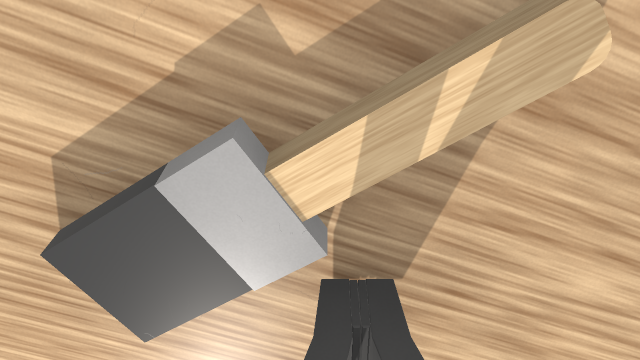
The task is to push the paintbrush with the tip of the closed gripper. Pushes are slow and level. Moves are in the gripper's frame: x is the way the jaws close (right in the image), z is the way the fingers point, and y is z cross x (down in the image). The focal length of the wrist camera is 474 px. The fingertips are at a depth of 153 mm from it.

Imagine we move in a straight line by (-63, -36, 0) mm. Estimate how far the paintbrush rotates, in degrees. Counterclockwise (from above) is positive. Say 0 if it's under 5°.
-31

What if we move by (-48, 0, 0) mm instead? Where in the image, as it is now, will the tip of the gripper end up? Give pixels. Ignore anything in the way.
(206, 300)

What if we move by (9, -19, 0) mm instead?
(387, 256)
